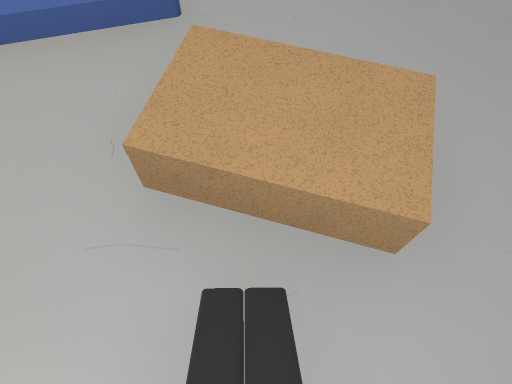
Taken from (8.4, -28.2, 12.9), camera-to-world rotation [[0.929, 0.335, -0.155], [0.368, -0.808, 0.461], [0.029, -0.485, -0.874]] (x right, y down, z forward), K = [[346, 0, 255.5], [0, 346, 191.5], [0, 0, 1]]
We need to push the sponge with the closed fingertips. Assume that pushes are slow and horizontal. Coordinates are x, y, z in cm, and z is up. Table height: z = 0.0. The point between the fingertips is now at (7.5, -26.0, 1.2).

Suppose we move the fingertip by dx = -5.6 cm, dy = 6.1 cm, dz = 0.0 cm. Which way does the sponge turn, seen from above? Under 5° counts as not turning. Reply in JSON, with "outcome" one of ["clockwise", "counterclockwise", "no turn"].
{"outcome": "clockwise"}

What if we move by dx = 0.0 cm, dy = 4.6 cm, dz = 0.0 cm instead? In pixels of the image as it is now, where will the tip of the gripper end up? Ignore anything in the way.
(289, 188)

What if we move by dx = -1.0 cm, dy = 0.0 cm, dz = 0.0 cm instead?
(216, 289)

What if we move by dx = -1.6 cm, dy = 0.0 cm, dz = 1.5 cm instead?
(195, 269)

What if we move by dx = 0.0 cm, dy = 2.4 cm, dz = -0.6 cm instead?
(268, 243)

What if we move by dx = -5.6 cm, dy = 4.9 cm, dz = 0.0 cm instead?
(165, 137)
